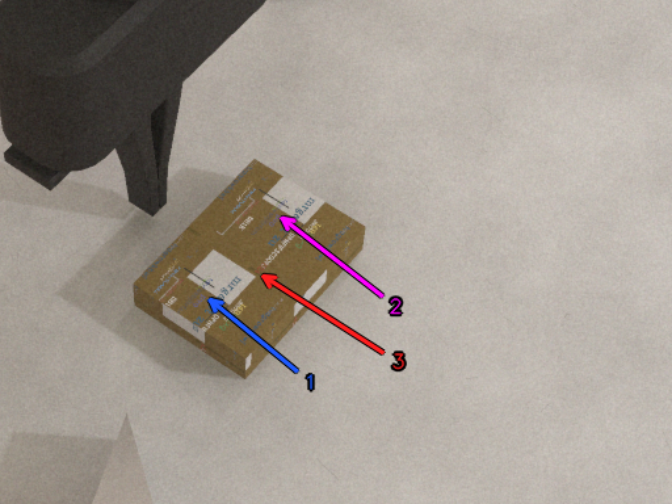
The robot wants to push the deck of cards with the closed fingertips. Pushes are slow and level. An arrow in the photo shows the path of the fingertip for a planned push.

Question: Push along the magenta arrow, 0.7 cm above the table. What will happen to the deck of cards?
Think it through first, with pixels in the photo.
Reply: The push goes from (381, 295) to (282, 218).
In the photo, it goes mostly left.
The center of mass is at (249, 265).
The push's line passes above the center of mass.
Pushing left, above the center of mass, turns it counterclockwise.
Answer: It slides, and turns counterclockwise by about 40° (seen from above).
